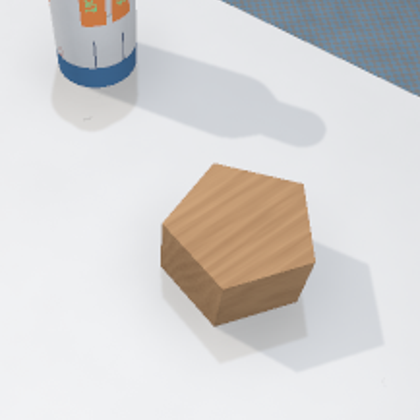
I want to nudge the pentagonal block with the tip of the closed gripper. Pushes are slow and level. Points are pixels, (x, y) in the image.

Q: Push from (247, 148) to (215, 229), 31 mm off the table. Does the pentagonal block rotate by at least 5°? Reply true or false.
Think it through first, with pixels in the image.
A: In the image, it goes mostly down.
The center of mass is at (237, 245). Projected to the push's height, it's at (241, 231).
The push's line passes left of the center of mass.
Pushing down, left of the center of mass, turns it counterclockwise.
Answer: true
